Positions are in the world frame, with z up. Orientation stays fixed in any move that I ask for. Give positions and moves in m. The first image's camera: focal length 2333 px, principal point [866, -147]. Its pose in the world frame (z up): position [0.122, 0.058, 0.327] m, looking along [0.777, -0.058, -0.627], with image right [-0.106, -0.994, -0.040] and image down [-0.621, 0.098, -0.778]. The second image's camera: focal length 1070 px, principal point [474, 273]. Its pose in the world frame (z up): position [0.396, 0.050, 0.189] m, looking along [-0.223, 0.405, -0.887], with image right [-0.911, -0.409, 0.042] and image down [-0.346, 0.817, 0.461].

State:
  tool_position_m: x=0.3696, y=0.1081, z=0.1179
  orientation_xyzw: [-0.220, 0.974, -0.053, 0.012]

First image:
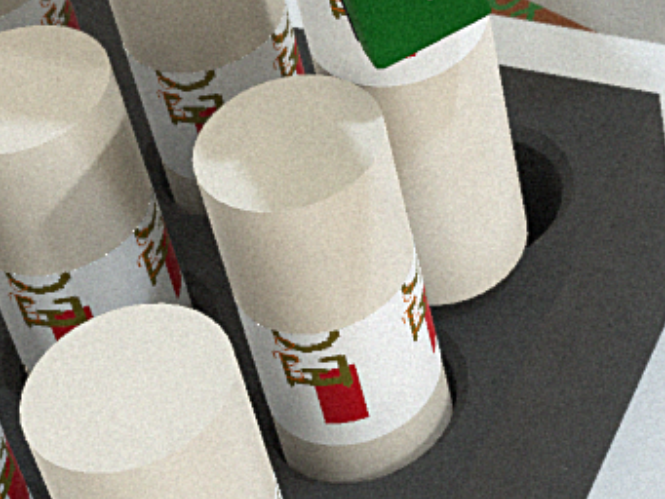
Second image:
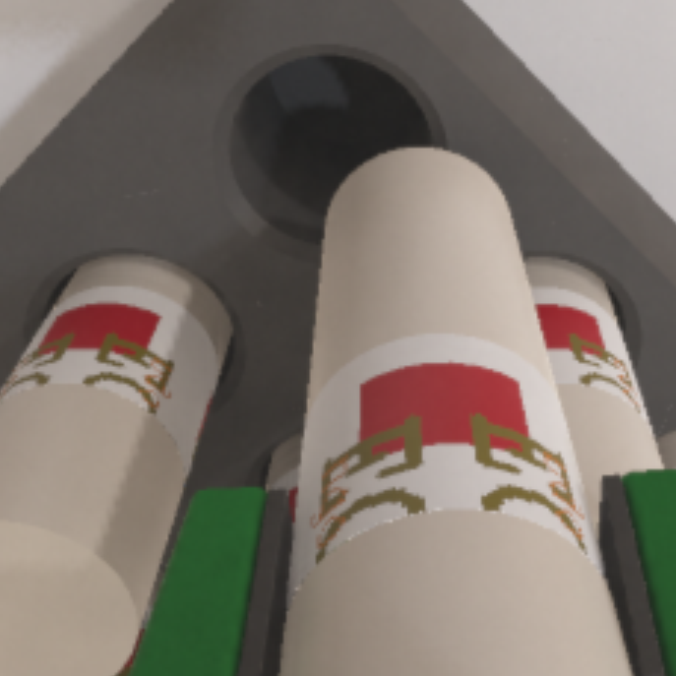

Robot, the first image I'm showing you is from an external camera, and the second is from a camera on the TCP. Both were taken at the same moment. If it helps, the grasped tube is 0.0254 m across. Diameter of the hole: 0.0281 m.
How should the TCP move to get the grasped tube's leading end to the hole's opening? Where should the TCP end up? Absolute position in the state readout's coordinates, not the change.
x=0.3840, y=0.1047, z=0.1137
